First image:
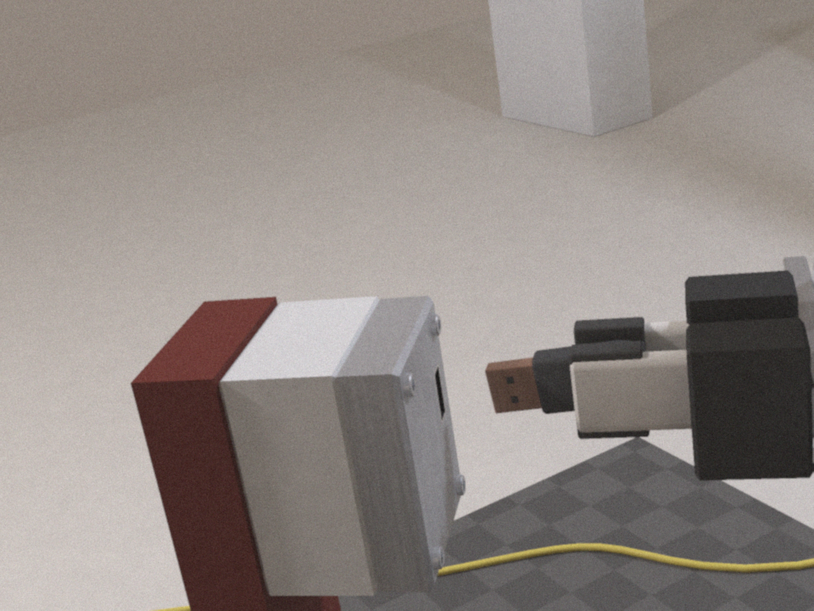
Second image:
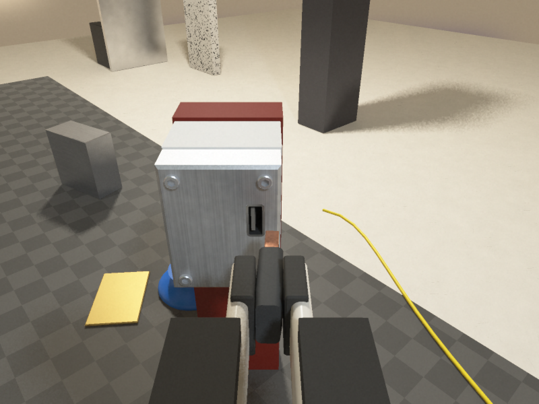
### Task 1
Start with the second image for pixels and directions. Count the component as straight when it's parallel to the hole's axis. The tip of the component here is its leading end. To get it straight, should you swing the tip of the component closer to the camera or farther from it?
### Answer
closer

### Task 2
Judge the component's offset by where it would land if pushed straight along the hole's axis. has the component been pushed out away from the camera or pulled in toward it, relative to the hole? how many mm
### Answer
pushed out away from the camera, 2.1 mm

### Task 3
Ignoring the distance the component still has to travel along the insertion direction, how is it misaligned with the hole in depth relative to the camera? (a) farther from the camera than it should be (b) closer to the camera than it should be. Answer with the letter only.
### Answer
a

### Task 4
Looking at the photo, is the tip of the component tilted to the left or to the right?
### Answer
To the right.

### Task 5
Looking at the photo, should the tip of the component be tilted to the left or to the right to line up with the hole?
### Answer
To the left.

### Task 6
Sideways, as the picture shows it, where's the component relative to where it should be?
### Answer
Too far right
